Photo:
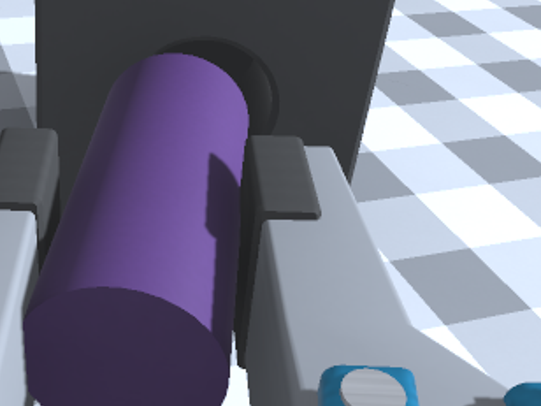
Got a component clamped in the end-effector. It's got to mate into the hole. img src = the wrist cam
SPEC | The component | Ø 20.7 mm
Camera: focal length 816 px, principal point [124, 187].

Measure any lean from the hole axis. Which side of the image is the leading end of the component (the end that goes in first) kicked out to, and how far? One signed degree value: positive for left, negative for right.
-7°
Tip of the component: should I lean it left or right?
Left.
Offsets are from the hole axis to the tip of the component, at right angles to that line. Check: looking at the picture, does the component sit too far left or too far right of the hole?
Too far left
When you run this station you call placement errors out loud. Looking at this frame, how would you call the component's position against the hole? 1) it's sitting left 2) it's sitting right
1
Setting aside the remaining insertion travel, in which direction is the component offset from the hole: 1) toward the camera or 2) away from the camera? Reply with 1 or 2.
1
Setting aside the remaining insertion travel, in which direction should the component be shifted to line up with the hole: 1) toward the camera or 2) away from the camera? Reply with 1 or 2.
2
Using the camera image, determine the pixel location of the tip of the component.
[175, 119]
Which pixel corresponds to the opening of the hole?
[201, 108]
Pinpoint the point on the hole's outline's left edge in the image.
[131, 112]
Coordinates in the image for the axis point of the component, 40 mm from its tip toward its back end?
[133, 307]
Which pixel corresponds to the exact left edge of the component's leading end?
[105, 119]
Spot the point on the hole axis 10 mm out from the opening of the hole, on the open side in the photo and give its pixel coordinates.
[204, 142]
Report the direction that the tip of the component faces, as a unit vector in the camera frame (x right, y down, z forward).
[0.16, -0.55, 0.82]
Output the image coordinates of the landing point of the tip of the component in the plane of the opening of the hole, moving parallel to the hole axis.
[175, 105]
